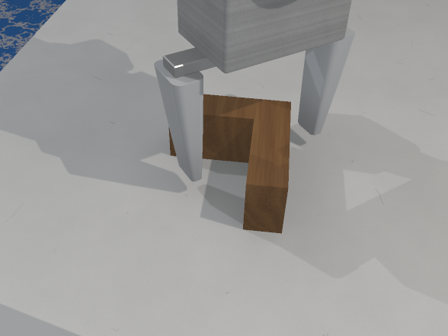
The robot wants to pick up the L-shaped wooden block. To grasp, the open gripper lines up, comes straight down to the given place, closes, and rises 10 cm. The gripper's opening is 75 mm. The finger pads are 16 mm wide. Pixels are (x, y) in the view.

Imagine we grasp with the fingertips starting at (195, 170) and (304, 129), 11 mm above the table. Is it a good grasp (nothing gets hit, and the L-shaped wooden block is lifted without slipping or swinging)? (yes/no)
yes
